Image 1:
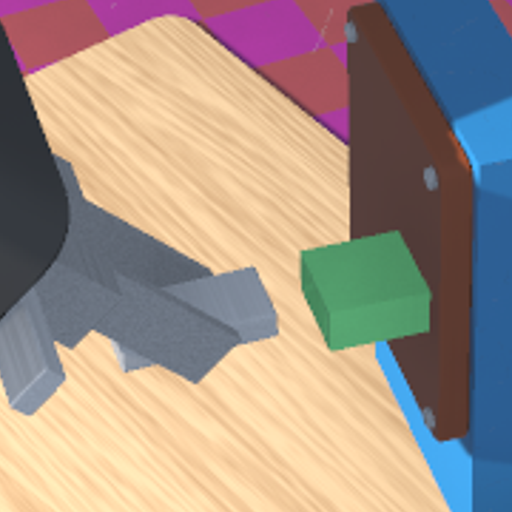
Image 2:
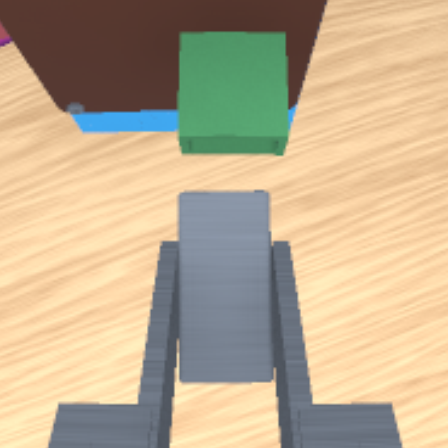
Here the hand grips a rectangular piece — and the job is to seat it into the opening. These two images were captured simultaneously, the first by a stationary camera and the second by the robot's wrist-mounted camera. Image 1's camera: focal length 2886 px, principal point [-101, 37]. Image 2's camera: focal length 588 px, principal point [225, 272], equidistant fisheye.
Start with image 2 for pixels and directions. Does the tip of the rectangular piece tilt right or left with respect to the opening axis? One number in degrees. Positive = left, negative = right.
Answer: 0.9

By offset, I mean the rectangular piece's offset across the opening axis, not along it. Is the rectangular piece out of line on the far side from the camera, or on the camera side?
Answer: On the camera side, 1.5 mm.

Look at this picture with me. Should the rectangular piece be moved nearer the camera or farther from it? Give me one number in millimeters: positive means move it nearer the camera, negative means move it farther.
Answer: -1.5 mm

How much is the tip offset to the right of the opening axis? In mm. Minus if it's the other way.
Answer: -1.9

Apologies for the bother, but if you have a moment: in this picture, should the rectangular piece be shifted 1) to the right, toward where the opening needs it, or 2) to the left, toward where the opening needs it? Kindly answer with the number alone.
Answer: 1

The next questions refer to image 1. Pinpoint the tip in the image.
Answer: [266, 300]

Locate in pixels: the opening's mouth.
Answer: [315, 301]

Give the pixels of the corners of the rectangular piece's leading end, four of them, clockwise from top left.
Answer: [254, 265], [277, 313], [278, 335], [255, 287]

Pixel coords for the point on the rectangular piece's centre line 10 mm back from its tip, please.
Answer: [223, 310]

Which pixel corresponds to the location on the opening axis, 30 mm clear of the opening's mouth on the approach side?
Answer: [185, 328]

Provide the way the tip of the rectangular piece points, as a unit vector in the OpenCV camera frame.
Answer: [0.97, -0.22, 0.09]

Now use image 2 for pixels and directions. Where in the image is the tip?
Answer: [223, 195]

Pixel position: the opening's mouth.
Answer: [233, 145]

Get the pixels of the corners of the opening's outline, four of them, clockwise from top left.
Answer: [187, 139], [278, 139], [275, 152], [189, 152]

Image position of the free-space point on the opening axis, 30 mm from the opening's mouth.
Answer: [233, 294]

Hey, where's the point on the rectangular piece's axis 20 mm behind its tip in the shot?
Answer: [225, 297]

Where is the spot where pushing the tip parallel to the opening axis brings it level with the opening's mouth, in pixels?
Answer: [223, 143]

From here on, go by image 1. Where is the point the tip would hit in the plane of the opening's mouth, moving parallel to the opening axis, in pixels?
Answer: [312, 290]

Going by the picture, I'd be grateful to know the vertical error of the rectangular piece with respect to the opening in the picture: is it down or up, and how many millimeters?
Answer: Up, 2.4 mm

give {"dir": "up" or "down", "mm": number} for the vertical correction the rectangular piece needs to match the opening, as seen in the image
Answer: {"dir": "down", "mm": 2.4}
